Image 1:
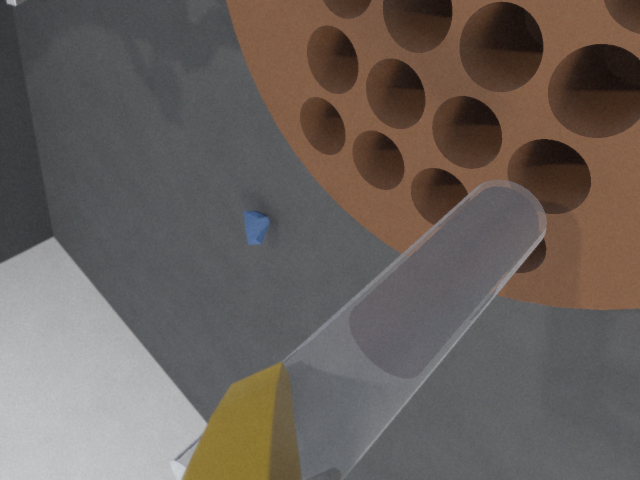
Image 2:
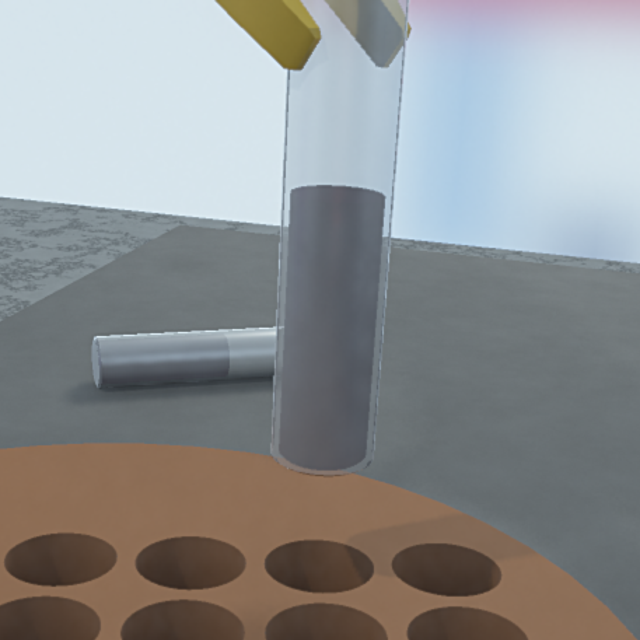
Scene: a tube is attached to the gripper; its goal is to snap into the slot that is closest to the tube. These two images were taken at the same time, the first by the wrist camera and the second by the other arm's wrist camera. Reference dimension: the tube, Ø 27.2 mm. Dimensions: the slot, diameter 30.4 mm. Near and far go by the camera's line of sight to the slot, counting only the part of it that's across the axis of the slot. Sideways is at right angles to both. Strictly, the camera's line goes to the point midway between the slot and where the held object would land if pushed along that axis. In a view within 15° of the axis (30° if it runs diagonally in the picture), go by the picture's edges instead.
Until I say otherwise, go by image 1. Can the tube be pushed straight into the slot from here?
Yes. It's lined up and straight, so slide it straight in.
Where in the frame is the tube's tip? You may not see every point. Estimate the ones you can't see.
(506, 215)
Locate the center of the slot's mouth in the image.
(547, 177)
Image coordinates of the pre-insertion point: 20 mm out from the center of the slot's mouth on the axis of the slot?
(523, 201)
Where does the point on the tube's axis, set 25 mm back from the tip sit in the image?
(469, 253)
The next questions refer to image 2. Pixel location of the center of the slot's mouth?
(319, 565)
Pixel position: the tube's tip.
(322, 457)
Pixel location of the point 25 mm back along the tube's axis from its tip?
(327, 367)
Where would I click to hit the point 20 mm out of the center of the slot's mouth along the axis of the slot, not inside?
(323, 499)
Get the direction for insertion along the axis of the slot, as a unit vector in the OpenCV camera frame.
[-0.05, 0.93, 0.37]
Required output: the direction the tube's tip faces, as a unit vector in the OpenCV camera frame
[-0.05, 0.93, 0.37]
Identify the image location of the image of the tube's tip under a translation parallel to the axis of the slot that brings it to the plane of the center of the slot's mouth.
(315, 566)
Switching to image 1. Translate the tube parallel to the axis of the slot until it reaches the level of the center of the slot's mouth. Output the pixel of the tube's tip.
(546, 174)
